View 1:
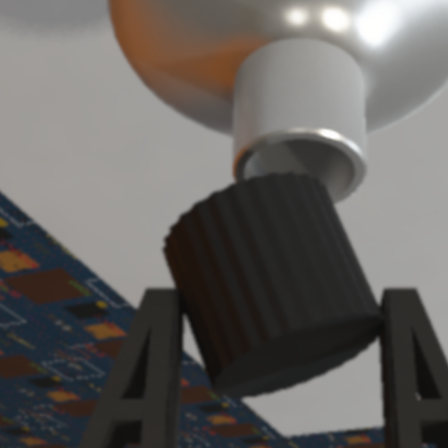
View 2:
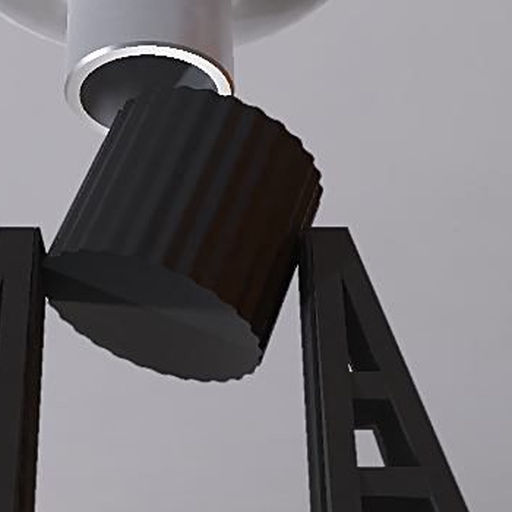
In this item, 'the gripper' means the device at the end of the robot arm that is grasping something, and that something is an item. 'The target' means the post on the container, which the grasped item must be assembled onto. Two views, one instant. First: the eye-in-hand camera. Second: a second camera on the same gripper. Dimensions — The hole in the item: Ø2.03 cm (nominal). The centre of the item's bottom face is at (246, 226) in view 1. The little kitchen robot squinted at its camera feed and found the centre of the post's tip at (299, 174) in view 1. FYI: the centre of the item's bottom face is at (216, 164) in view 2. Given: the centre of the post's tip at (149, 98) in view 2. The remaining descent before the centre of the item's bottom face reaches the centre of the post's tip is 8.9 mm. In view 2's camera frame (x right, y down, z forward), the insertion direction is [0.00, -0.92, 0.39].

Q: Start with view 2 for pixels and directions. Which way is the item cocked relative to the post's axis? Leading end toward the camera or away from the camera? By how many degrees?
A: Away, 5°
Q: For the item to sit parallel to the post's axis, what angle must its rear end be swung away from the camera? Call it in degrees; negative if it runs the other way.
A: 5
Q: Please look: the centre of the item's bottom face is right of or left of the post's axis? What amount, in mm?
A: Right, 7.6 mm
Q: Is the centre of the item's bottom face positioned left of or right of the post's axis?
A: Right
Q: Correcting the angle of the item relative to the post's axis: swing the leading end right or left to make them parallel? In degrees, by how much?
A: Left, 20°
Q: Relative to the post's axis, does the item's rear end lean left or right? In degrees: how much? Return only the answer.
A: Left, 20°
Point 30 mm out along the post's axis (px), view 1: (301, 364)
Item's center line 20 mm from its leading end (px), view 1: (296, 351)
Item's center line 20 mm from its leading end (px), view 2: (152, 311)
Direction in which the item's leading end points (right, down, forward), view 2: [0.35, -0.83, 0.43]
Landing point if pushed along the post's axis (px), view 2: (215, 98)
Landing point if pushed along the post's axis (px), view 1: (247, 174)
